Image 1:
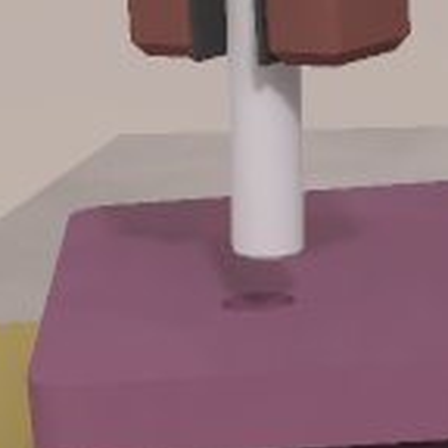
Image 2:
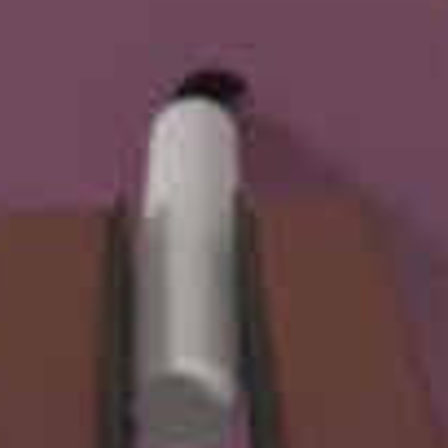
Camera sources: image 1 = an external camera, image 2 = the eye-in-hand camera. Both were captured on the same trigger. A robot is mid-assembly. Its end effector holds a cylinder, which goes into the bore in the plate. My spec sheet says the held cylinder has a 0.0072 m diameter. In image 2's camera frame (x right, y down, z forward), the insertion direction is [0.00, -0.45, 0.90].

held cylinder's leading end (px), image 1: (268, 252)
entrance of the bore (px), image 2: (212, 106)
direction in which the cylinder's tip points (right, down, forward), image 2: [0.05, -0.45, 0.89]
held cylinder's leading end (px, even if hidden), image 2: (194, 134)
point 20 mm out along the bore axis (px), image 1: (245, 106)
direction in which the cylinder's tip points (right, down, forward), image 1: [0.05, 0.93, 0.38]
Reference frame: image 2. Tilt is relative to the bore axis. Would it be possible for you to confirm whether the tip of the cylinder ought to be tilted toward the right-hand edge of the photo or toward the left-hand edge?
It ought to be tilted toward the left-hand edge.
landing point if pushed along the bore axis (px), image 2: (192, 107)
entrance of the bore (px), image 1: (257, 301)
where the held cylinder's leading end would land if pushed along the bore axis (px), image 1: (271, 303)
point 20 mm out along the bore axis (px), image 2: (224, 220)
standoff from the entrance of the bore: 5.3 mm
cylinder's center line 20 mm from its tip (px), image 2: (189, 258)
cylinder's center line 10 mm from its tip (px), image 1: (266, 155)
